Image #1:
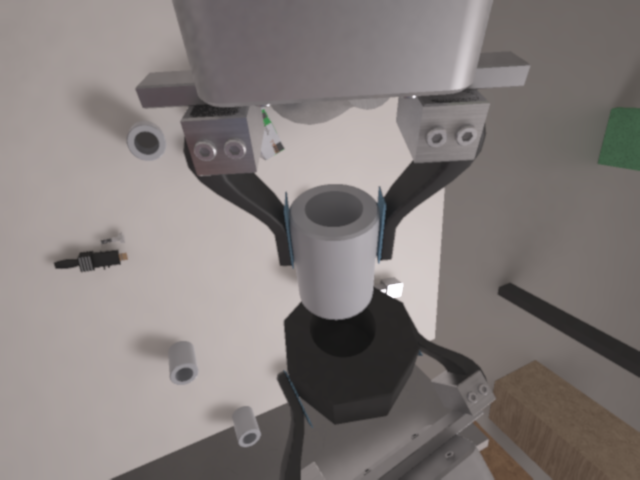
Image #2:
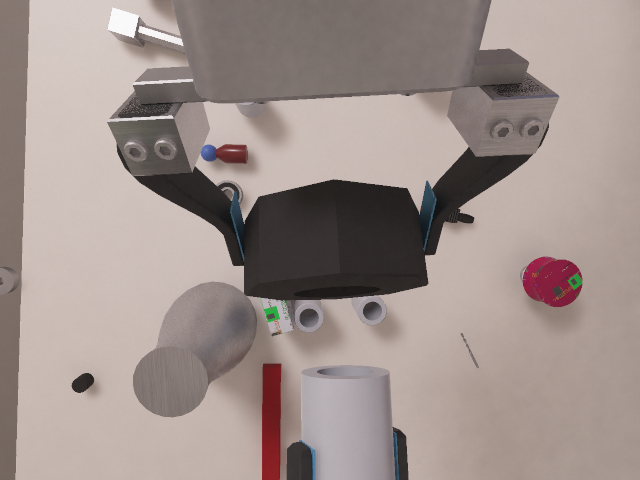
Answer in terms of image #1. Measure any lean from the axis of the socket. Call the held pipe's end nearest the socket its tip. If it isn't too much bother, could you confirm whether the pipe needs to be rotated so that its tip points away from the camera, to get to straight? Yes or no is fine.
Yes

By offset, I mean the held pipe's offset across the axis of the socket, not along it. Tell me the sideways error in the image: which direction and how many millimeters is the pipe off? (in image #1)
Left, 3.0 mm

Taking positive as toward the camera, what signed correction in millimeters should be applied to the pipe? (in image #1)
+2.4 mm

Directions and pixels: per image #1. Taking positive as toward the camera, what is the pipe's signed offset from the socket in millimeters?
-2.4 mm
